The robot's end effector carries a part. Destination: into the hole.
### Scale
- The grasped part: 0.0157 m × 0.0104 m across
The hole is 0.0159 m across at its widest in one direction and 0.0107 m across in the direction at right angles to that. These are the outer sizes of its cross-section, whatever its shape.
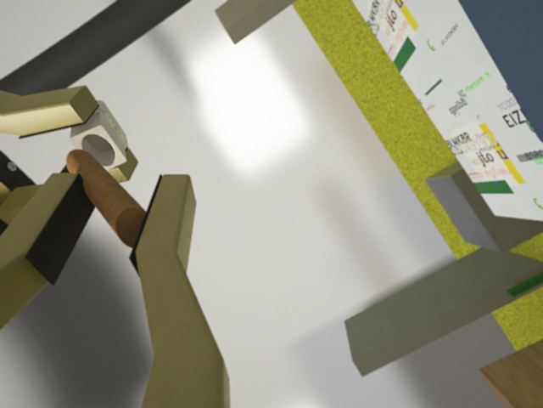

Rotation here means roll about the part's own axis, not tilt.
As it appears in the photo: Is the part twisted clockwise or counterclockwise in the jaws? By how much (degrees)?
counterclockwise, 13°
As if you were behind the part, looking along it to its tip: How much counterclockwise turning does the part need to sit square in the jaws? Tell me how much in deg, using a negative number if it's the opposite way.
-13
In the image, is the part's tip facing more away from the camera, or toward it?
away
